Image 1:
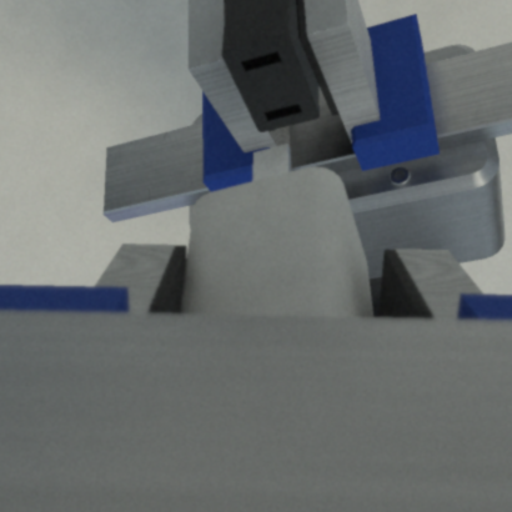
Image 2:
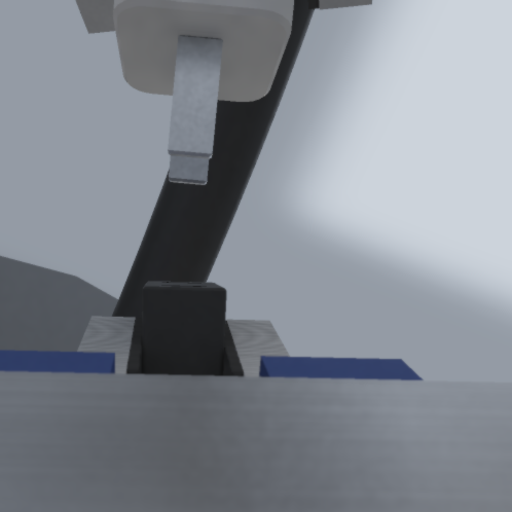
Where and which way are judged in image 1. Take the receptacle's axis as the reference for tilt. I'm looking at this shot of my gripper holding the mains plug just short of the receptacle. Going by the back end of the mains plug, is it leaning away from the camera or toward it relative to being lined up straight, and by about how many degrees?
Toward the camera, 10°

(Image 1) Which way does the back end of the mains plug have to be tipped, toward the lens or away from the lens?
Away from the lens

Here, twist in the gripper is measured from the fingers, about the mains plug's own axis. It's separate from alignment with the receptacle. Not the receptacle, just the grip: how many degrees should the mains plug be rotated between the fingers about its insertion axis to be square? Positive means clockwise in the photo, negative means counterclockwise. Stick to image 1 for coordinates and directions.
19°

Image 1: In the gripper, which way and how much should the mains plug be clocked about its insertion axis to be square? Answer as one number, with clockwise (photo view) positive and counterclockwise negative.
19°

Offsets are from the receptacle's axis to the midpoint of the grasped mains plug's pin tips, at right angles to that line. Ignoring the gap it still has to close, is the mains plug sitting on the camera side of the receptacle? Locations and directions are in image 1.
No

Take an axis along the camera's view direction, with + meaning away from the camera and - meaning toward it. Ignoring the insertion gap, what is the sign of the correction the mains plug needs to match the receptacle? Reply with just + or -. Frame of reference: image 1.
-

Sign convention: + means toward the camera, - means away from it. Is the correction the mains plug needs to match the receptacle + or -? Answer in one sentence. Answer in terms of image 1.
The correction is +.

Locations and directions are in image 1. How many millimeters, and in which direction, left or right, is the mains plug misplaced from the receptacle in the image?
2.1 mm, right
